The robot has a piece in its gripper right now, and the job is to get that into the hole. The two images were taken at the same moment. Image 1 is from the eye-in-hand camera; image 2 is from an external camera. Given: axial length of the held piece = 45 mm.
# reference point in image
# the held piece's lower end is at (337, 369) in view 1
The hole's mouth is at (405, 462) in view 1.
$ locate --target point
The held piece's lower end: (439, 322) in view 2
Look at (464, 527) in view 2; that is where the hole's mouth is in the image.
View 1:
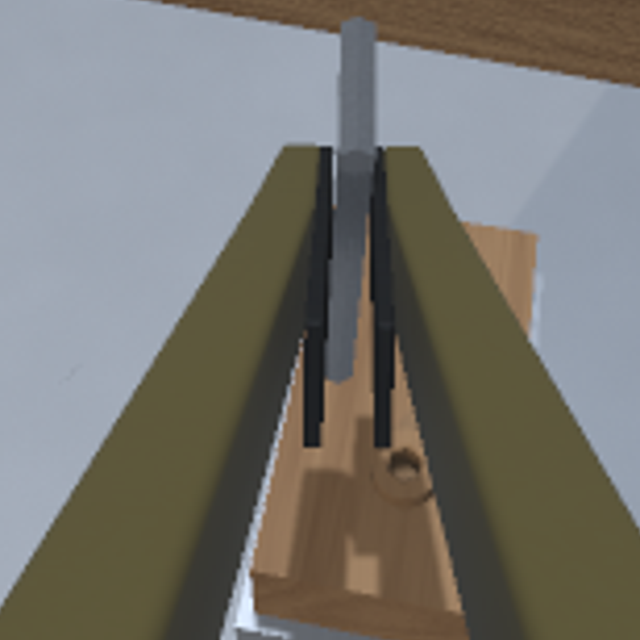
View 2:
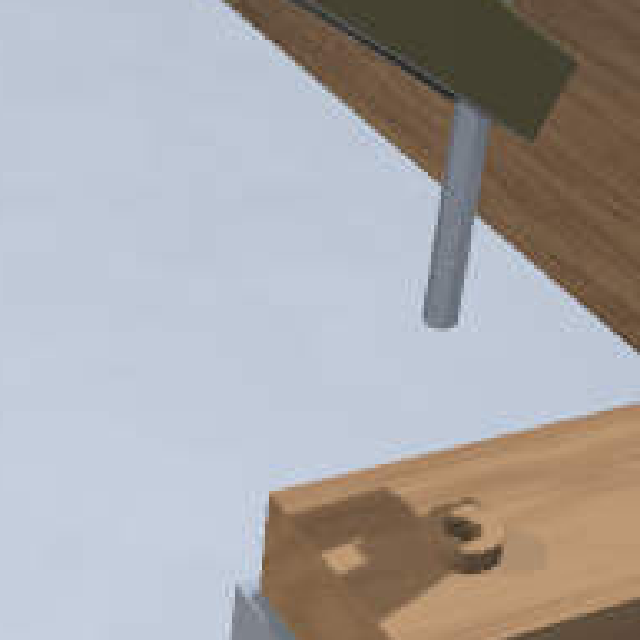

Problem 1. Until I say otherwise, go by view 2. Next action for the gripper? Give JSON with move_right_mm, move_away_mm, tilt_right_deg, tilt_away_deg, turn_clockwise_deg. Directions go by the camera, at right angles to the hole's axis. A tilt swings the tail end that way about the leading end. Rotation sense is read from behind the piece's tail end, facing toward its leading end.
{"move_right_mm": 5.8, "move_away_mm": -6.9, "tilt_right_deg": -1, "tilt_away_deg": 2, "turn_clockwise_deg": 10}

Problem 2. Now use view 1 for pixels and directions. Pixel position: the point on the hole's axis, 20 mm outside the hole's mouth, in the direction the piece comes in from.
(411, 385)

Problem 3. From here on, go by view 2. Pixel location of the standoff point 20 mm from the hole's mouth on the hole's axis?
(485, 373)

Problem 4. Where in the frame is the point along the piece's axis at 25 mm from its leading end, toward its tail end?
(470, 123)

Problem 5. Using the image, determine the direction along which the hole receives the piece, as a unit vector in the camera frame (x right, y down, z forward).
[-0.08, 0.94, 0.34]

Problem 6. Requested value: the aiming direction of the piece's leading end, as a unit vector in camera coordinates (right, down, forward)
[-0.10, 0.92, 0.37]

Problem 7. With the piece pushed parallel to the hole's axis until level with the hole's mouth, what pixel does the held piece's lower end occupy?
(418, 483)

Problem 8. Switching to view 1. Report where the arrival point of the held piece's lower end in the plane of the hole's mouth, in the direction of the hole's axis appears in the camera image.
(337, 453)

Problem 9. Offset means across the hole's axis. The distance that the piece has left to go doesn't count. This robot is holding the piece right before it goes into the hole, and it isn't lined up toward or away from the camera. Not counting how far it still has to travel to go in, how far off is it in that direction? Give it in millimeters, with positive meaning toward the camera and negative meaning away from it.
-1 mm

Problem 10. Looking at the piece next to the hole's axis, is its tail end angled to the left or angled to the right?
Right

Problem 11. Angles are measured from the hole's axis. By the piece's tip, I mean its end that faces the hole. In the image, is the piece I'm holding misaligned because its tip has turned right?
No
